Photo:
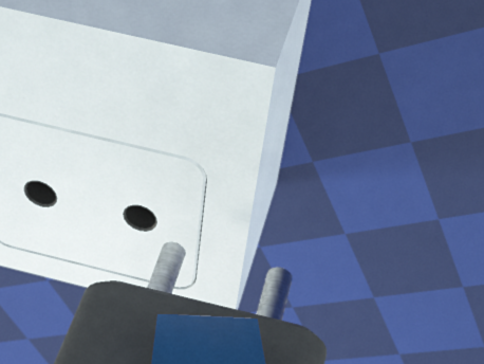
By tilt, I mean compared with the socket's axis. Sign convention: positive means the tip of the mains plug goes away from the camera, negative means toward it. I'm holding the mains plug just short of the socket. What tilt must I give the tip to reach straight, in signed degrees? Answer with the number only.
2
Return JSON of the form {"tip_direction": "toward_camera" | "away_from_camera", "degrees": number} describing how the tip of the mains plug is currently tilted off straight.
{"tip_direction": "toward_camera", "degrees": 2}
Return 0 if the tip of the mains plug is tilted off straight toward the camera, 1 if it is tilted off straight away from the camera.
0
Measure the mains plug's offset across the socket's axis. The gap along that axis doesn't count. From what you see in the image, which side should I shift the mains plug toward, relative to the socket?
The left
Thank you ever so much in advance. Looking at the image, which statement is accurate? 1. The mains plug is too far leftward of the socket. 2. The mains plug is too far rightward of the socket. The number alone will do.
2
